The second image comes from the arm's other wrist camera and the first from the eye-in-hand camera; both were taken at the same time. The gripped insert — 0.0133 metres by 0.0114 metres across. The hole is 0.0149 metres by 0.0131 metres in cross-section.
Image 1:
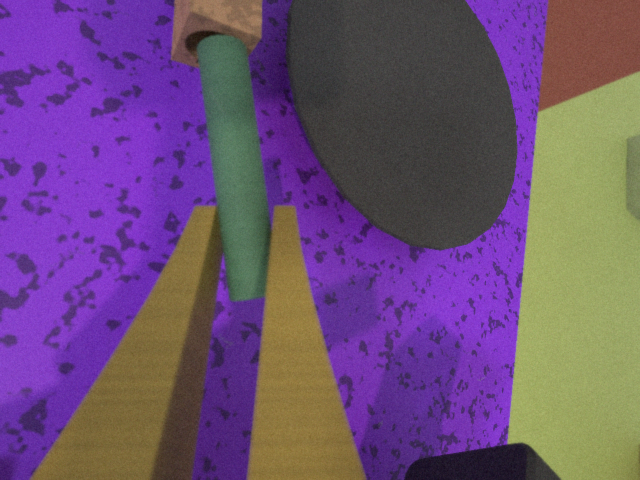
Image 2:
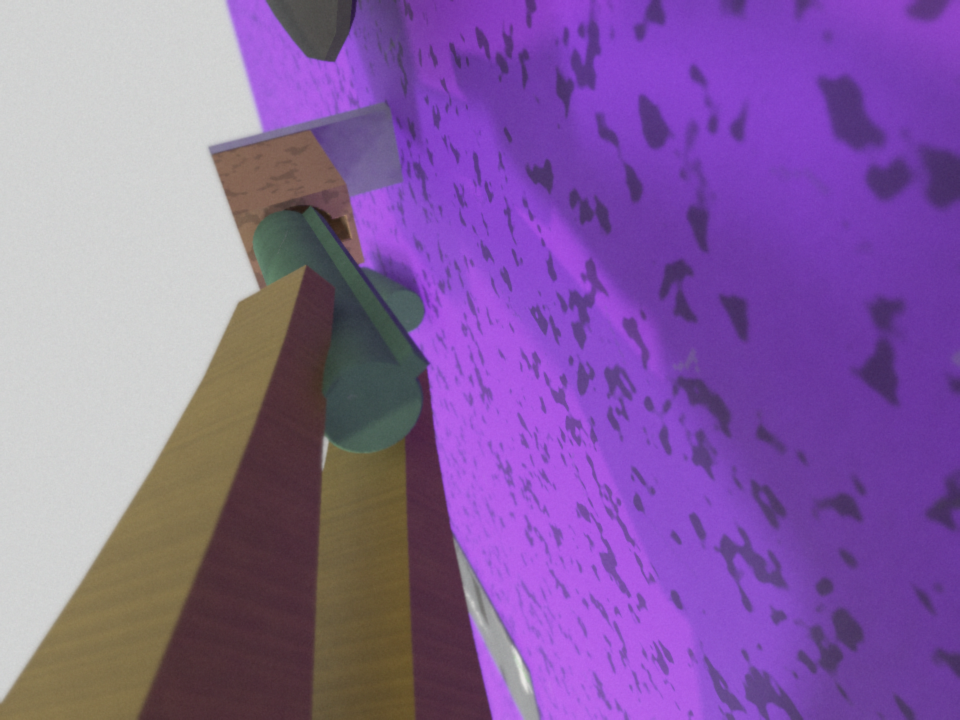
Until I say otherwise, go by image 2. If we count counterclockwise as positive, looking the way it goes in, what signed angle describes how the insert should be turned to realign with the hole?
-31°

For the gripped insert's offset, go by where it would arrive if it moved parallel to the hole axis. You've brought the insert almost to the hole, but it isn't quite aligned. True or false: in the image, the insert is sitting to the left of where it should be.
True

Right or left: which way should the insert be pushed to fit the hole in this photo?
It should be pushed to the right.

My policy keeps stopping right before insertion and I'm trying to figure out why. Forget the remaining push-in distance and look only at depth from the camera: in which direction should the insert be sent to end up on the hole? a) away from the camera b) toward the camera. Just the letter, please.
a

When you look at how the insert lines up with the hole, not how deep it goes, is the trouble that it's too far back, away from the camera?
No

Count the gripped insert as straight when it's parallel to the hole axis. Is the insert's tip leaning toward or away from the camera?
It's leaning away from the camera.
